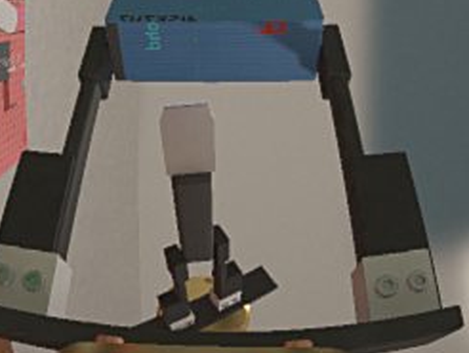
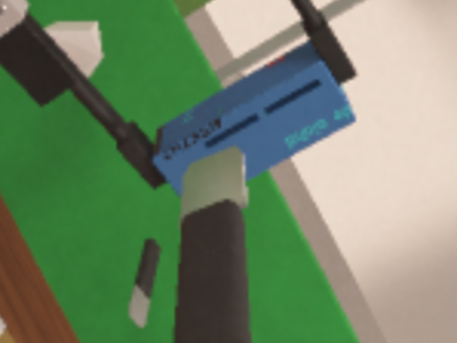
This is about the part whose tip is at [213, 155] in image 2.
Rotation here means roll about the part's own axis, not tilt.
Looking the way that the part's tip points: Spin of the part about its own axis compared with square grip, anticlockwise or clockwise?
anticlockwise

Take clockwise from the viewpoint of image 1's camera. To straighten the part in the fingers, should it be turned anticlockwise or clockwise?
anticlockwise

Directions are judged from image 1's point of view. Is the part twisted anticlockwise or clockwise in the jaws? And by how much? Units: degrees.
clockwise, 23°
